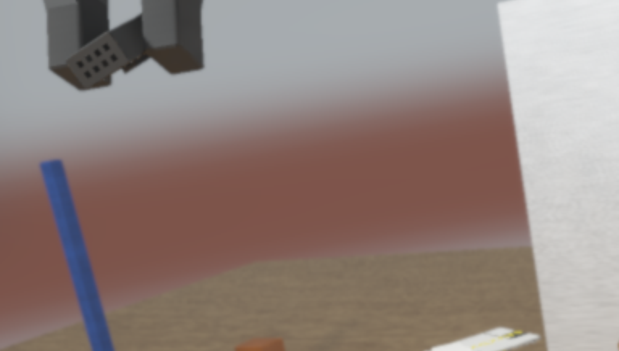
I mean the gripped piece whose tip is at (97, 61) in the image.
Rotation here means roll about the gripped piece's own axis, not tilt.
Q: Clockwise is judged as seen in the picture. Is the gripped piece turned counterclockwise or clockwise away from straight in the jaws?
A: Counterclockwise
